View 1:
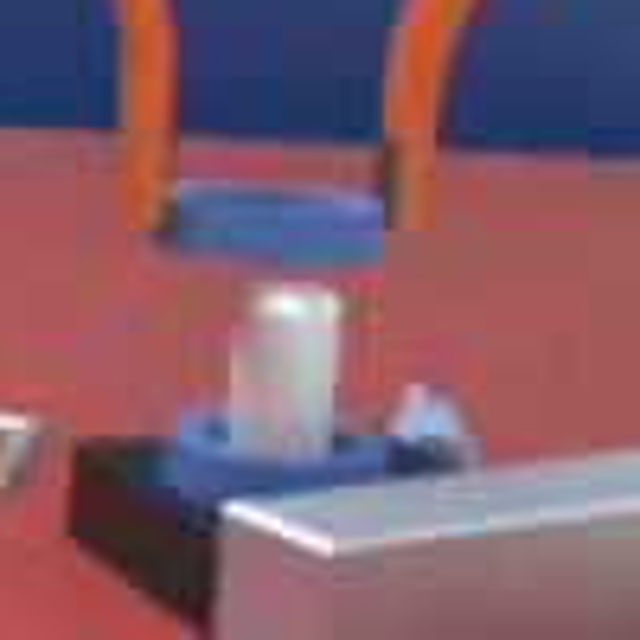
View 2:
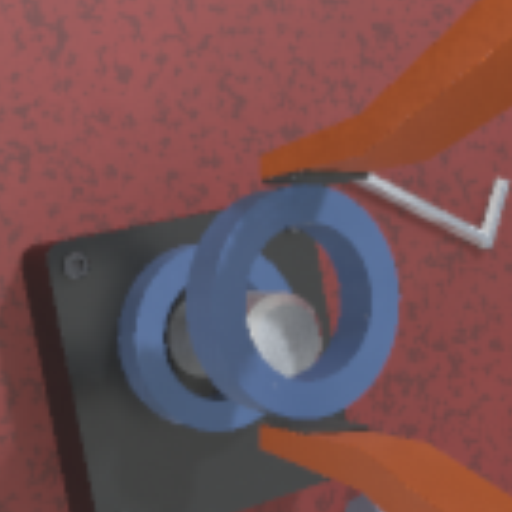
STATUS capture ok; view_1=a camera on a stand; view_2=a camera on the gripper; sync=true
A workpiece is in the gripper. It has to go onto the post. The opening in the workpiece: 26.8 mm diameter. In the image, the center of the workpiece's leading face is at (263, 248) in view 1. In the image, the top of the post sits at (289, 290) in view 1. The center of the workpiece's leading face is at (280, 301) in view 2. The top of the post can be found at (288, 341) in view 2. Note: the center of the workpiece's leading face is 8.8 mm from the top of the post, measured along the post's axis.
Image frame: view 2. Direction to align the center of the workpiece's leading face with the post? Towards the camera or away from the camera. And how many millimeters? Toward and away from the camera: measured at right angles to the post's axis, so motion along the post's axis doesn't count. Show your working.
View 2: leading end at (280, 301), post at (288, 341)
View 1: leading end at (263, 248), post at (289, 290)
Let g be the gap along the axis, d the offset away from view 2's camera, and s the offset downward in view 2
s ≈ -7.1 mm
In view 2 it looks -1.9 mm out along the axis: 0.54 g + 0.84 d + 0.03 s = -1.9
In view 1 it looks 6.7 mm out along the axis: 0.98 g + 0.2 d + 0.05 s = 6.7
Solving: g = 8.8 mm, d = -7.6 mm
=> 7.6 mm away

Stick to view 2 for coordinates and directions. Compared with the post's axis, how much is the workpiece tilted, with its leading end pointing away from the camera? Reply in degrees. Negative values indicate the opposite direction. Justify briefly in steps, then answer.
Leading end at (280, 301)
10 mm back along its center line: (315, 302)
If it were straight, that would be at (312, 301)
The difference has a component of 3.3 px away from the camera
At about 4.98 px/mm, that's 3.3 / 4.98 = 0.7 mm
Its tail end leans asin(0.7 / 10) = 4° that way, so its leading end points towards the camera
=> -4

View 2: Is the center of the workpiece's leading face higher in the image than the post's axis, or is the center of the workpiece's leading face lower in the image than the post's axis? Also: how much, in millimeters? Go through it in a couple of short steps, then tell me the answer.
Leading end at (280, 301), post at (288, 341)
Gap along the axis ≈ 8.8 mm
Pushed straight on, it lands at (255, 301)
Its miss has a component of 38.7 px up in the image
Scale that way ≈ 5.43 px/mm
Offset = 38.7 / 5.43 = 7.1 mm
=> 7.1 mm higher

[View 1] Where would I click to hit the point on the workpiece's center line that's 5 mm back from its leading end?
(265, 220)

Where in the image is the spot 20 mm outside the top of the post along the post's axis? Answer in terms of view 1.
(299, 178)

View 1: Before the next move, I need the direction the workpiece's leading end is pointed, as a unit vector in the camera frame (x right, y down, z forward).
[-0.05, 0.99, 0.10]

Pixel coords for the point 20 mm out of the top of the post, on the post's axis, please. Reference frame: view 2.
(351, 345)

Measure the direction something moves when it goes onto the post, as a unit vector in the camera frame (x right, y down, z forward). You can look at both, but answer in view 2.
[-0.46, 0.00, 0.89]

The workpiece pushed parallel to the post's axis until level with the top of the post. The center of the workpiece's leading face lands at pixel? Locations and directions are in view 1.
(259, 298)
